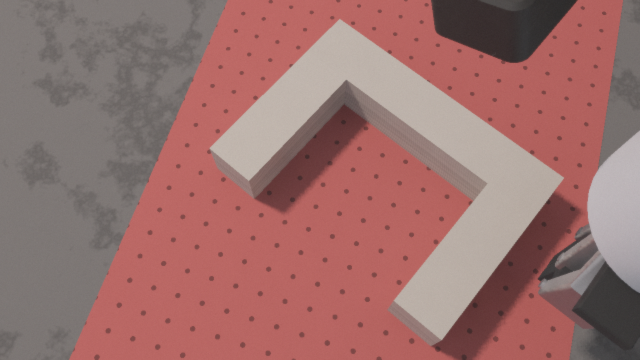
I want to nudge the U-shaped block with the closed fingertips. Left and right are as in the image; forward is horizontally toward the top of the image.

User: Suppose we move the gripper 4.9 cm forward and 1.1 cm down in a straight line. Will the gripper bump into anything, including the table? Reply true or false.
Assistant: true
